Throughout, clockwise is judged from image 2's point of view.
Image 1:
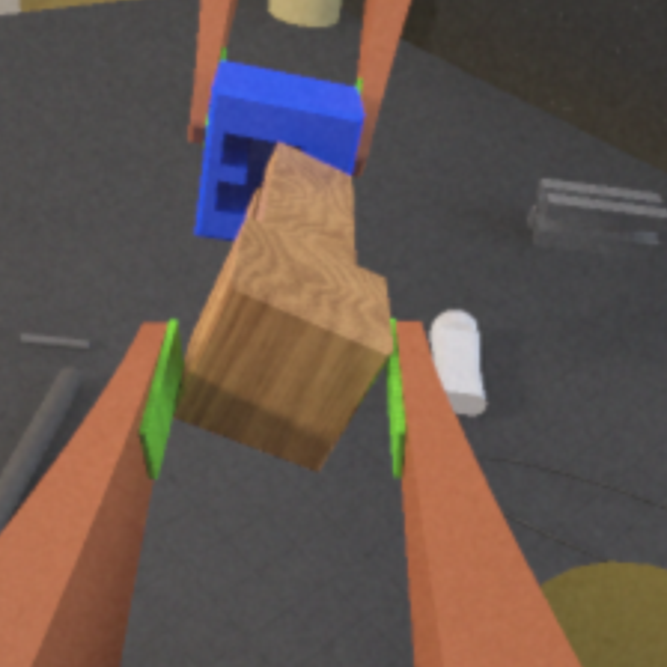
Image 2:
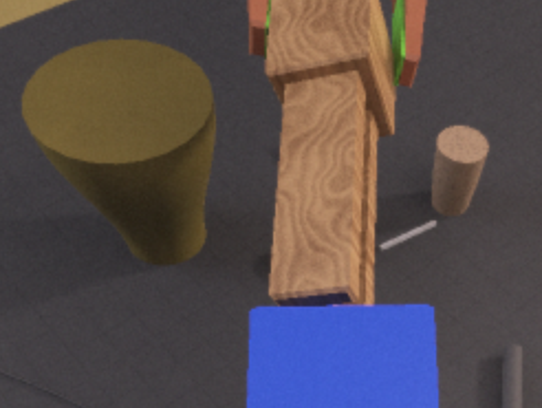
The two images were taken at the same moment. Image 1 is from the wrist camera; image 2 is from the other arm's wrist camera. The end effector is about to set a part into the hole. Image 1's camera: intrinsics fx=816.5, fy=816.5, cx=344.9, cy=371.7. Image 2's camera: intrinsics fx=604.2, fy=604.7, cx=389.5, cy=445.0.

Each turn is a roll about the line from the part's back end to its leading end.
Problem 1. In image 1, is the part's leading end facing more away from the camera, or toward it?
Away
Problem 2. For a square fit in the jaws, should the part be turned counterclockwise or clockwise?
Clockwise
